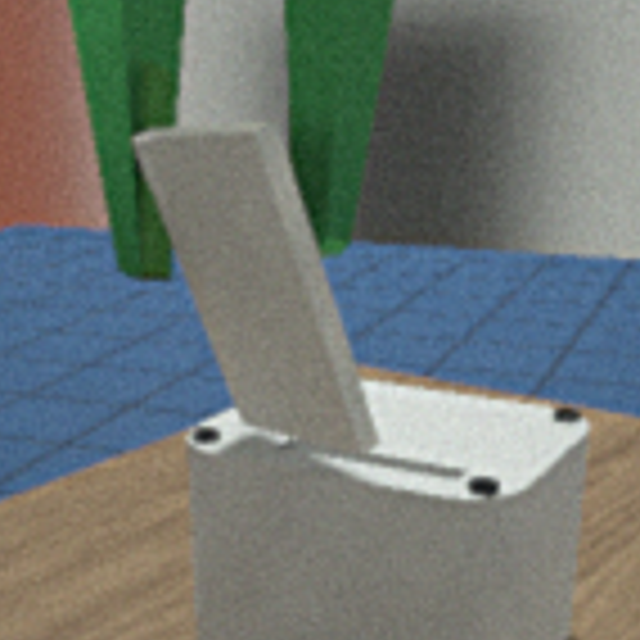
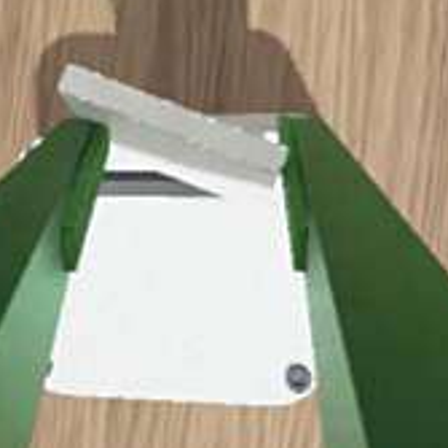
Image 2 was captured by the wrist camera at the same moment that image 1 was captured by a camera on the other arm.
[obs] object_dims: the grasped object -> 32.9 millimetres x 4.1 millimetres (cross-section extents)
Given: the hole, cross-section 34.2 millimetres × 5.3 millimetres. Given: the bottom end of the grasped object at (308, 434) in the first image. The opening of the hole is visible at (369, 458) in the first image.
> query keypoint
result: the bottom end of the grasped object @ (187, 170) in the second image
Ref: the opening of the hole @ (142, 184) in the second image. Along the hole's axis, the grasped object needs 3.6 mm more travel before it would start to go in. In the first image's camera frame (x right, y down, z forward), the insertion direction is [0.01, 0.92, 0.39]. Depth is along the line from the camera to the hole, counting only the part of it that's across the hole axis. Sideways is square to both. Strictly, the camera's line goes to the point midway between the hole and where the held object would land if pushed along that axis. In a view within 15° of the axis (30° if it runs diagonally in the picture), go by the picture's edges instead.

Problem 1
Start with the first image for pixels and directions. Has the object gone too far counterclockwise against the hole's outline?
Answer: No

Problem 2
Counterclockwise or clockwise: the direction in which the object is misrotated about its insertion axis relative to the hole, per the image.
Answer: clockwise

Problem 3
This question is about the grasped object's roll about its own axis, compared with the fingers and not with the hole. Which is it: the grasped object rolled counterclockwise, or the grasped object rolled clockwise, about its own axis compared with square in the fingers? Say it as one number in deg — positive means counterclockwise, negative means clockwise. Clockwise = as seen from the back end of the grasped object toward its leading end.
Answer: -21

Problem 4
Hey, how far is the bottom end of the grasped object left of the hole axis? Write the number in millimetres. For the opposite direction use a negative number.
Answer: 10.5

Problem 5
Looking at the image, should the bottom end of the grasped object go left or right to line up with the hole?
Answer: right

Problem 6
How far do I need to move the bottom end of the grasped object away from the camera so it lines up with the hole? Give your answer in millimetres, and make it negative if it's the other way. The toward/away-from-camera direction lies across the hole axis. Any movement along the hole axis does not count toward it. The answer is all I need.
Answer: -1.9

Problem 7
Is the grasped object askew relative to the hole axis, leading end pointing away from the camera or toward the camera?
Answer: away
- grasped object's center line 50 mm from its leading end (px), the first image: (205, 149)
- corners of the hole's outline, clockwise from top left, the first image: (275, 447), (290, 438), (469, 470), (457, 480)
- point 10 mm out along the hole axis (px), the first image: (370, 401)
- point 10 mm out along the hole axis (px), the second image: (127, 192)
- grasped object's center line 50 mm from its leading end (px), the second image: (172, 122)
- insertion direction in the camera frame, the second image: [0.20, 0.03, 0.98]
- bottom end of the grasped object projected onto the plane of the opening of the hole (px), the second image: (191, 167)
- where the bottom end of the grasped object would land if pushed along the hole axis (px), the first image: (308, 454)
